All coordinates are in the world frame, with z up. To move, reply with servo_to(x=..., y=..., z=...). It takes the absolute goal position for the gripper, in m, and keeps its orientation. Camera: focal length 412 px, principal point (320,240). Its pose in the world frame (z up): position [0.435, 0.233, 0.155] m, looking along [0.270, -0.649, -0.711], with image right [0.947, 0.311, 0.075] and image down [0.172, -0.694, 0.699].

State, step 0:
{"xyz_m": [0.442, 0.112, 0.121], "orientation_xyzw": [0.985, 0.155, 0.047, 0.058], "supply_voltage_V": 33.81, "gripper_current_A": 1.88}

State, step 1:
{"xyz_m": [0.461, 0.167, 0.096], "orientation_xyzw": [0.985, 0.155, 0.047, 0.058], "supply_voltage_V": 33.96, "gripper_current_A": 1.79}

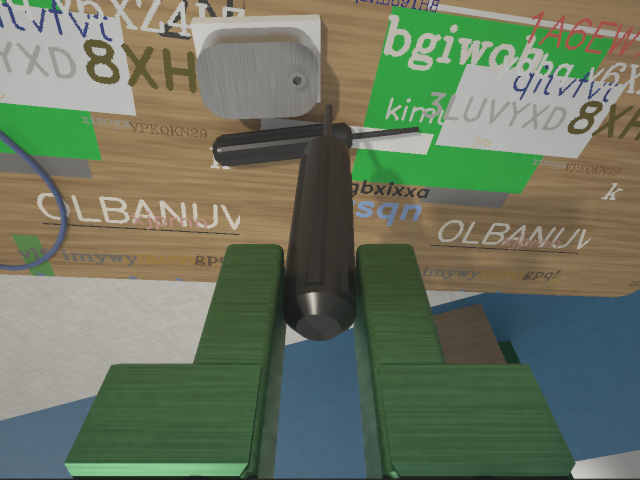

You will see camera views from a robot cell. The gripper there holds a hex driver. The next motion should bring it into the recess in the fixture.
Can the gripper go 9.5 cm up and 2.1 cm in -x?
servo_to(x=0.440, y=0.167, z=0.191)
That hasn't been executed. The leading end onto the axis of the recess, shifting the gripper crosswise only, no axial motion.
servo_to(x=0.448, y=0.168, z=0.096)
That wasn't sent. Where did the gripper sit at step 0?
[0.442, 0.112, 0.121]
